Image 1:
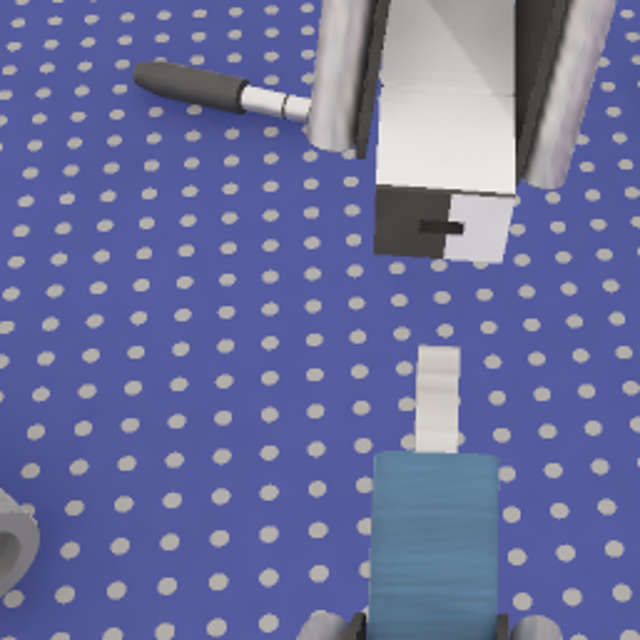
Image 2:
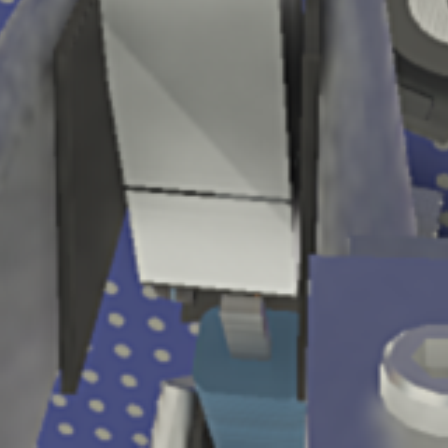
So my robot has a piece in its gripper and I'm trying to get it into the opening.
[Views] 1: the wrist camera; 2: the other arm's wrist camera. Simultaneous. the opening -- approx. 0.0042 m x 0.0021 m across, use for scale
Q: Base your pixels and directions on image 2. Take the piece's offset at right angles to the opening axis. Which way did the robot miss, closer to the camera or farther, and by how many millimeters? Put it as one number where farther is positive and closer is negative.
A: +1.8 mm
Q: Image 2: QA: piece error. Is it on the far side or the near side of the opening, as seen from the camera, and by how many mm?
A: Far side, 1.8 mm
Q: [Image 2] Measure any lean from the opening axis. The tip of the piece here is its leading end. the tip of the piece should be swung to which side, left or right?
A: right
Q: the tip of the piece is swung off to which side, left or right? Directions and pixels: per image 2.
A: left
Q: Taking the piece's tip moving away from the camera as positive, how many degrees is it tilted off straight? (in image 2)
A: -10.8°
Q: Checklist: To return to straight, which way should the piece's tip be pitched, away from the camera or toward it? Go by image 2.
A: The tip should be pitched 10.8° away from the camera.
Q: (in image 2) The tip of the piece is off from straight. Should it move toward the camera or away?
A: away
